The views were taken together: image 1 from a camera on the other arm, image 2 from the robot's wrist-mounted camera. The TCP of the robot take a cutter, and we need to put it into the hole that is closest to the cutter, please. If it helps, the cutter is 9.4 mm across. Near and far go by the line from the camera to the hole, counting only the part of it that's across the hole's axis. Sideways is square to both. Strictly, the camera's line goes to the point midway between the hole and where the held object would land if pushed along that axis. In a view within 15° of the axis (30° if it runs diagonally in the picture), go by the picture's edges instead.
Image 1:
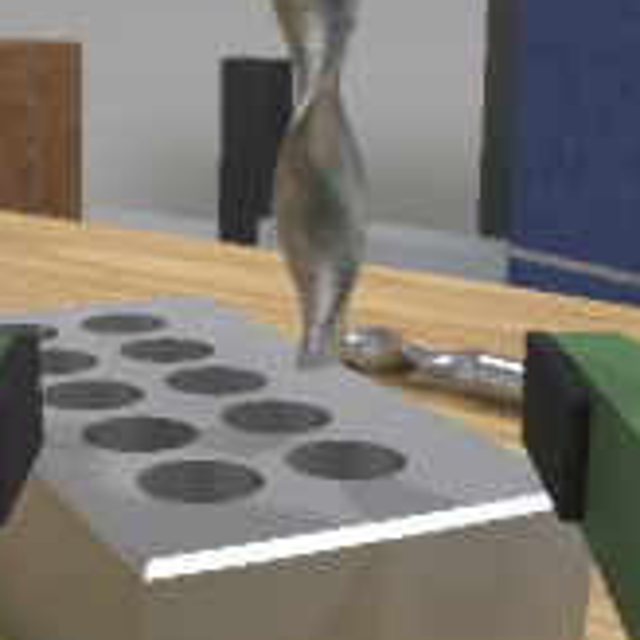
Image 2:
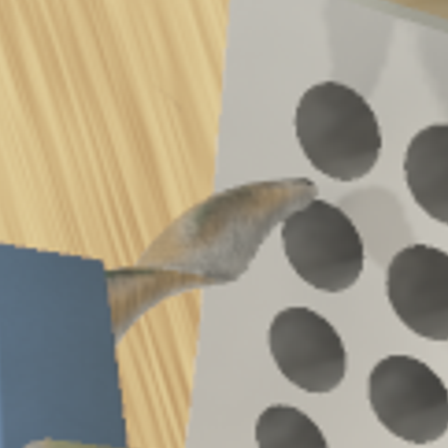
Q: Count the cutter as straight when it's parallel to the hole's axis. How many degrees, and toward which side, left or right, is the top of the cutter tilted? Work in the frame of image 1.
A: 3 degrees, left
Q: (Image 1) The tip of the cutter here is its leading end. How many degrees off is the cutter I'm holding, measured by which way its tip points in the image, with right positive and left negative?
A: 3°
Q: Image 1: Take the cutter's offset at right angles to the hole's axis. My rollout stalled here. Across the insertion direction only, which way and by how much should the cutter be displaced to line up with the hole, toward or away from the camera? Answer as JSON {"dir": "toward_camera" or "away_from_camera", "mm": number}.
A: {"dir": "toward_camera", "mm": 4.5}
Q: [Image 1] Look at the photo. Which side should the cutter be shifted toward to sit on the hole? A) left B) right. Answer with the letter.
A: B
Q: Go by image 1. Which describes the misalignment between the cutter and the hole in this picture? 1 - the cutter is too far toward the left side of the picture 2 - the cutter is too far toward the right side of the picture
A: 1
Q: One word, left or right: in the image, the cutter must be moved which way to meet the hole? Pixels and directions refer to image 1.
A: right
